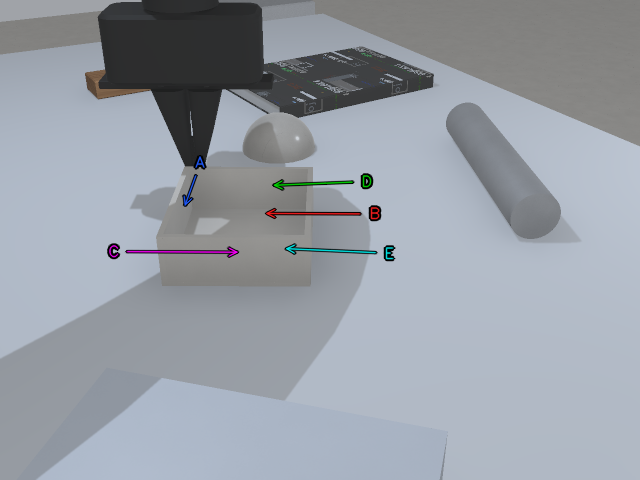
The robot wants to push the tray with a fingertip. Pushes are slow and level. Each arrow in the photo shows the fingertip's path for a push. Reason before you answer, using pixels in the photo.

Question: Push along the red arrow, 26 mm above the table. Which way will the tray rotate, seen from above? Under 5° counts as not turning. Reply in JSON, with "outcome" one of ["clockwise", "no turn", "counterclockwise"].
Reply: Center of mass: [243, 228]
Path: [360, 213] to [266, 213]
The line of the push goes through the center of mass.
That leaves almost no lever to turn it.
Answer: {"outcome": "no turn"}
